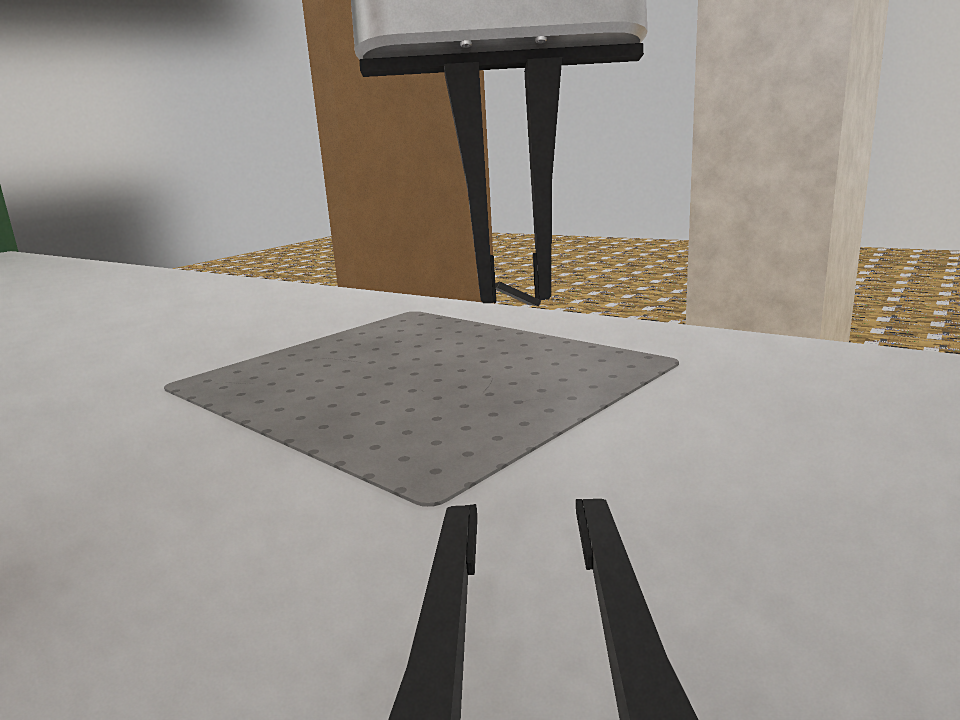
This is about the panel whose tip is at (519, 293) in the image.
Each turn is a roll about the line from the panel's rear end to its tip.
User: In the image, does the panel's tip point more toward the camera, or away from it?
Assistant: toward
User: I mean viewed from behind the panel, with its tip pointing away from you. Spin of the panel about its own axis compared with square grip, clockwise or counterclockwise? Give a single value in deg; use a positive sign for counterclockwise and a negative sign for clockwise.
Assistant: 28
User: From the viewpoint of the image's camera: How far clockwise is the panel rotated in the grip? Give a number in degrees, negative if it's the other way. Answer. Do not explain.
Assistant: 28
